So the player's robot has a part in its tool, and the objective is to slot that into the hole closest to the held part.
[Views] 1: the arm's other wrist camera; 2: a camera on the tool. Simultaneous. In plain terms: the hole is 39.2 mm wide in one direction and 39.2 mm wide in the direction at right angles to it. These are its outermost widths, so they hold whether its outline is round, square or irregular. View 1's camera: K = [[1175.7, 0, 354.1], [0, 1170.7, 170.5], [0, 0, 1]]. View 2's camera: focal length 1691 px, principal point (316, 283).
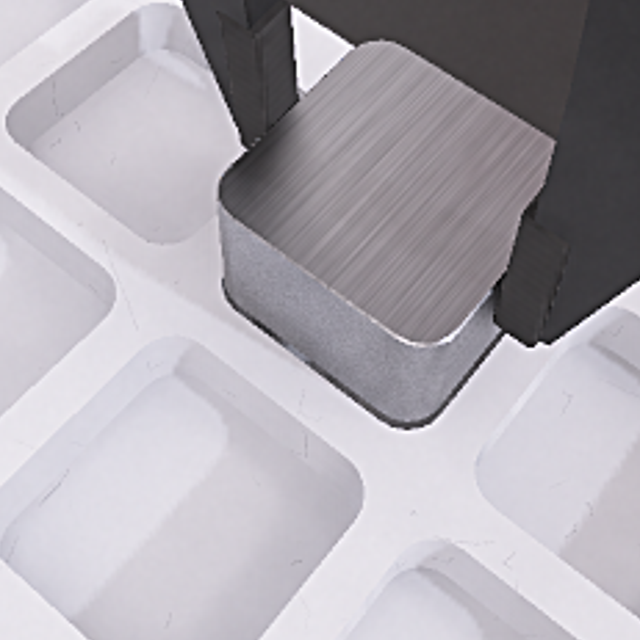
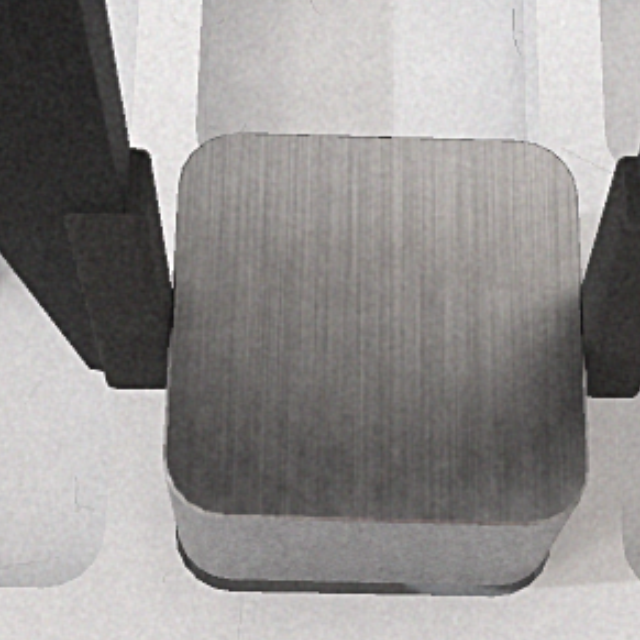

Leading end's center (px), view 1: (388, 268)
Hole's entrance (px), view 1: (387, 275)
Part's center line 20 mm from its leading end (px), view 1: (398, 198)
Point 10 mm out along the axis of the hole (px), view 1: (394, 241)
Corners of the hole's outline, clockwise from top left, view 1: (204, 286), (364, 130), (562, 264), (414, 447)
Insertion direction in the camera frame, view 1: [-0.09, 0.57, 0.82]
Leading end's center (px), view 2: (365, 403)
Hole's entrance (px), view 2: (364, 410)
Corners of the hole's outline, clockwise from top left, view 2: (190, 237), (543, 243), (553, 597), (172, 590)
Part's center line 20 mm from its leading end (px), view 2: (374, 337)
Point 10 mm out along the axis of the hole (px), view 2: (366, 383)
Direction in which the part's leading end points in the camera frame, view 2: [-0.02, 0.38, 0.92]
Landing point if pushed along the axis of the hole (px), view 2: (364, 409)
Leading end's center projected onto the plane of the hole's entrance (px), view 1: (386, 275)

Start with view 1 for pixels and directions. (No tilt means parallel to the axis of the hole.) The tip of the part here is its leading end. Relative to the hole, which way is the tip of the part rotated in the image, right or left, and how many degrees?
Right, 2 degrees

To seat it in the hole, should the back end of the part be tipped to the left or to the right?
right

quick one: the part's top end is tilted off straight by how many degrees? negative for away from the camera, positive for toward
+2°
